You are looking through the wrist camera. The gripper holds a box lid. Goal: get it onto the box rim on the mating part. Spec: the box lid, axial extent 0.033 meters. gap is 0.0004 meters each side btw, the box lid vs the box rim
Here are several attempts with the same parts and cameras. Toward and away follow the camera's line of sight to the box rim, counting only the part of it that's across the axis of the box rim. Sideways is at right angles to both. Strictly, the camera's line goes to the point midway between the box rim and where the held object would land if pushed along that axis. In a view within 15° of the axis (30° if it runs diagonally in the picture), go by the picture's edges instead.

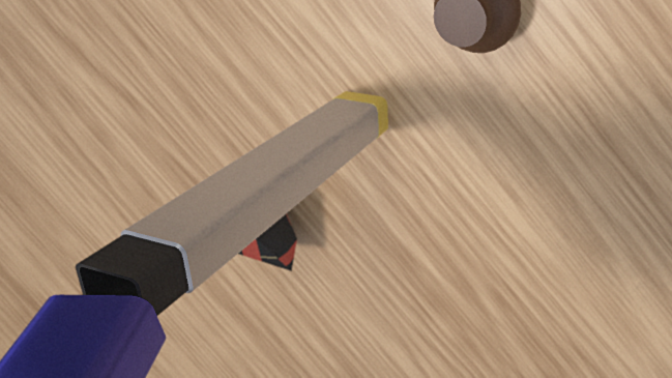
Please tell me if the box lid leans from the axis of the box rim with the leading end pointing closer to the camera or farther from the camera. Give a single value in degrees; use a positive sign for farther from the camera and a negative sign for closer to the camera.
6
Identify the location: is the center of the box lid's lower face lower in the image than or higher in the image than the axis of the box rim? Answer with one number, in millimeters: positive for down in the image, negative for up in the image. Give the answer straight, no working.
3.9
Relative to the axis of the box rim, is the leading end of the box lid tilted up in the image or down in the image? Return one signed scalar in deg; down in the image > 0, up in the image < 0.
-20
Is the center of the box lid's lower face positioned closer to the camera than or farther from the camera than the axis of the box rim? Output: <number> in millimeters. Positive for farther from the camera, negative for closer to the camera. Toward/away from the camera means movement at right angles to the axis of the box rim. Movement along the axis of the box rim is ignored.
-1.6
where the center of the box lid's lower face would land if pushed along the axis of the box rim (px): (126, 305)
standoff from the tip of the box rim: 4.4 mm

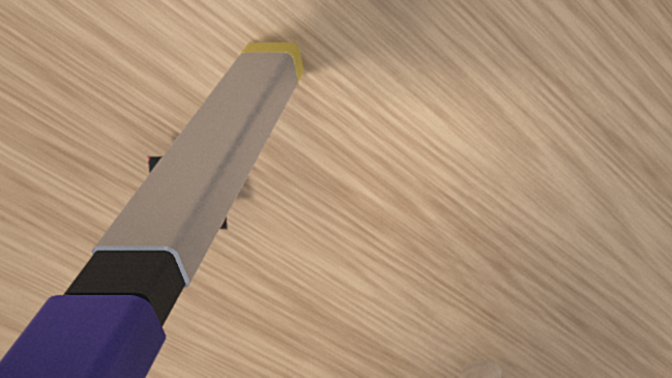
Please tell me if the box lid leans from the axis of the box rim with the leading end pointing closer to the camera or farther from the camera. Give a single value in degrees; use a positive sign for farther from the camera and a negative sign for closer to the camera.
0
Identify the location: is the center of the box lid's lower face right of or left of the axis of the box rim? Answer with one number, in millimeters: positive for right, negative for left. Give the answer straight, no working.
0.0
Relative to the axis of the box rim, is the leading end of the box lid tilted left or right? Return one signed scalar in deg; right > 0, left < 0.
0
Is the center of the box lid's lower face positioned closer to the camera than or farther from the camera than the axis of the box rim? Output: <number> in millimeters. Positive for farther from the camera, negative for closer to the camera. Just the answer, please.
0.0
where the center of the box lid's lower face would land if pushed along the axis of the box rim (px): (113, 312)
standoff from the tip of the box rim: 1.8 mm

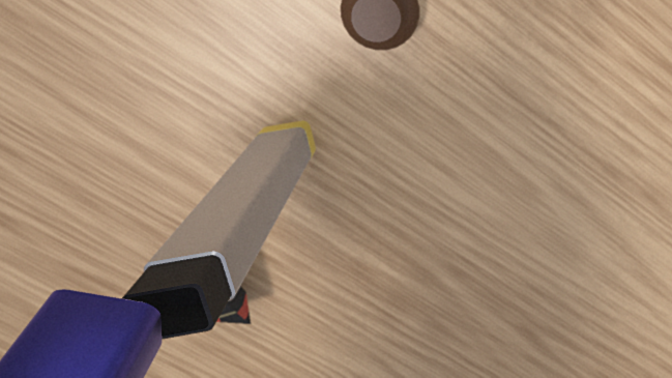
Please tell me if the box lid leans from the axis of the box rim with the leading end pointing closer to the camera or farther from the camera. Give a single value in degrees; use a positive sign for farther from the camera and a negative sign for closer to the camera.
-16
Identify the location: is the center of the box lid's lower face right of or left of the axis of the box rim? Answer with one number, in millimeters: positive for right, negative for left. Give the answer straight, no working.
-9.1
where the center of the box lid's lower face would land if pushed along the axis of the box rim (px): (124, 300)
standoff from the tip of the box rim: 6.5 mm

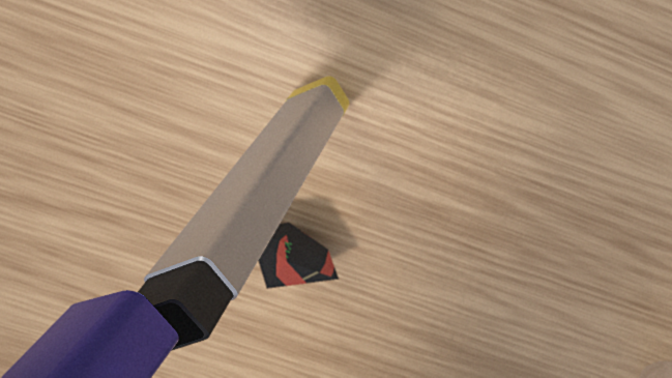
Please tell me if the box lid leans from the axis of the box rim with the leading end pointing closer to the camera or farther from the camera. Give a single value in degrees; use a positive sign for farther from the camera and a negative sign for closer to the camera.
-5
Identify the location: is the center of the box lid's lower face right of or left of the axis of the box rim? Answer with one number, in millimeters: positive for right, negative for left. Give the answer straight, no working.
-6.9
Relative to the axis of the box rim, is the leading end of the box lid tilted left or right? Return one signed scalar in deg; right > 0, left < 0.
3
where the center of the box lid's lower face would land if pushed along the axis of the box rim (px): (130, 315)
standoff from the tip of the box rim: 2.0 mm

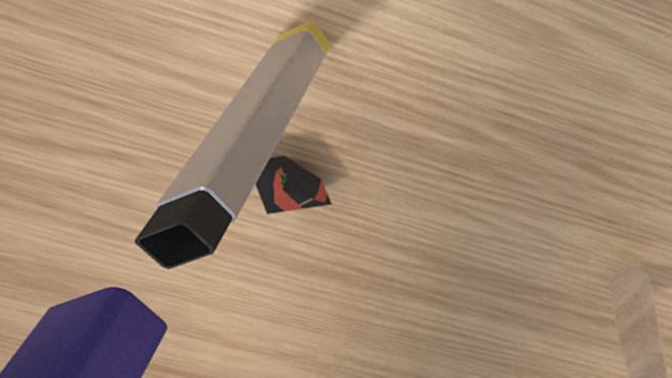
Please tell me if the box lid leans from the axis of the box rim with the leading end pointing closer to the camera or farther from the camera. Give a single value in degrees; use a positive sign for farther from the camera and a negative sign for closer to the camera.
2
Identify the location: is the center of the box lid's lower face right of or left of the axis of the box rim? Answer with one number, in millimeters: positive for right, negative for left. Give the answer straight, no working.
-3.4
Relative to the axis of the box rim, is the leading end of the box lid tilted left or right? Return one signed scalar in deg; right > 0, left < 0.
-1
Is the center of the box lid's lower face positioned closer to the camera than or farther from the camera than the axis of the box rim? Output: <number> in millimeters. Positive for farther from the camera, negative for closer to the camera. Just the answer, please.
-8.6
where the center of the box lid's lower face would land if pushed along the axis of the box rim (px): (173, 221)
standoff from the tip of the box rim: 28.1 mm
